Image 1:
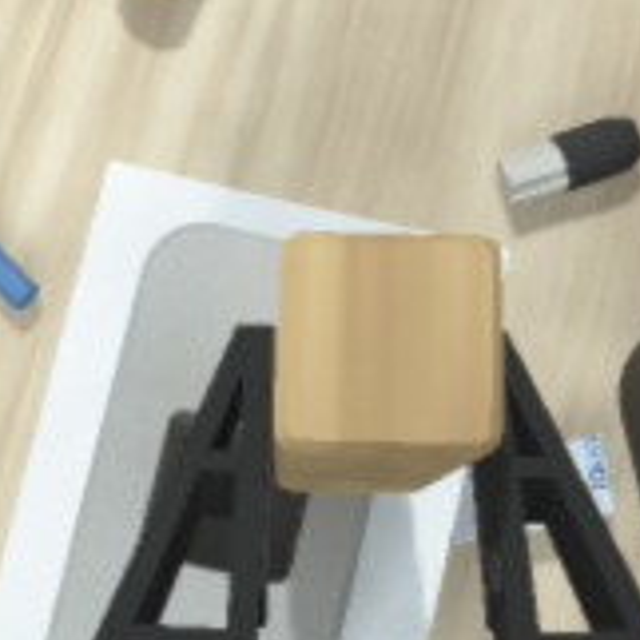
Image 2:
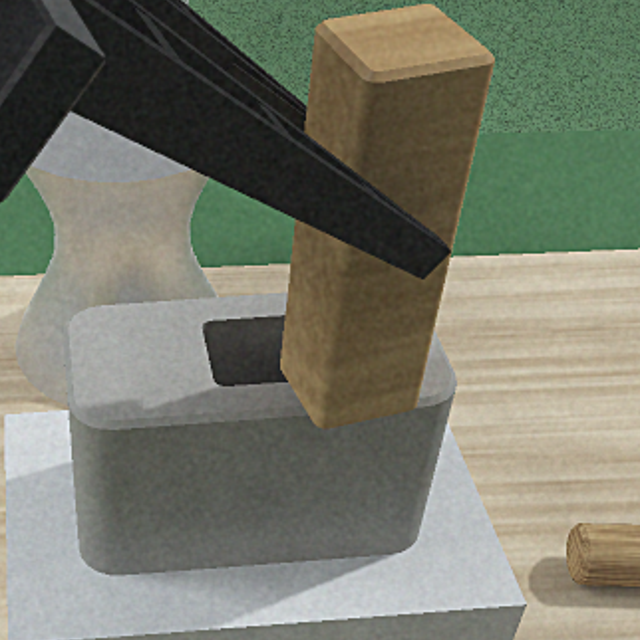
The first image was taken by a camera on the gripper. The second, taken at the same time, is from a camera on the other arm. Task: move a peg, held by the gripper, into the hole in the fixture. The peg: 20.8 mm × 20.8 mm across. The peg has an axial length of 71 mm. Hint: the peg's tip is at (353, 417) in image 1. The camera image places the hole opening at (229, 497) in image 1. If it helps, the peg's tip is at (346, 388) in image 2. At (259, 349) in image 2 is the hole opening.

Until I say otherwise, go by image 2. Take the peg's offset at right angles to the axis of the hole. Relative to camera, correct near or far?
Far

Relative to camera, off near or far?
Near

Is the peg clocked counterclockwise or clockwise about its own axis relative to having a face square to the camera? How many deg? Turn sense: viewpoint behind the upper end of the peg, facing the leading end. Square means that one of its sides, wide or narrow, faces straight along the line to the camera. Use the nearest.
Counterclockwise, 30°

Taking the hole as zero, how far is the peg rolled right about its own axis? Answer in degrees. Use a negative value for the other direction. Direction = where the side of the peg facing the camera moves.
11

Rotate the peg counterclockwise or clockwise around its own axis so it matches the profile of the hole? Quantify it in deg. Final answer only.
Clockwise, 11°

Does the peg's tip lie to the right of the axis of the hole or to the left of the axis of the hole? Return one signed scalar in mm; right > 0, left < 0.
17.9

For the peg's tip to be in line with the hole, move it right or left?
Left
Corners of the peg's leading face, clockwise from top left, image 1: (287, 348), (422, 352), (420, 485), (283, 482)
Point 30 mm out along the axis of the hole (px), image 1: (220, 485)
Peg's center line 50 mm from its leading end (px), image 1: (376, 370)
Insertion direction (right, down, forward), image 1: [0.01, 0.37, 0.93]
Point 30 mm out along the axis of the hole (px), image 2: (270, 223)
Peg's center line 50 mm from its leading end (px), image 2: (383, 158)
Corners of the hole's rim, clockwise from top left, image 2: (200, 321), (300, 314), (321, 379), (215, 387)
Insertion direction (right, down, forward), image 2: [0.04, 0.71, 0.70]
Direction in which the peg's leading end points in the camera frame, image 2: [0.04, 0.71, 0.70]
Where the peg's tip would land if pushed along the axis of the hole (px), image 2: (346, 389)
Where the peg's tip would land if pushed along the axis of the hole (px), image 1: (353, 417)
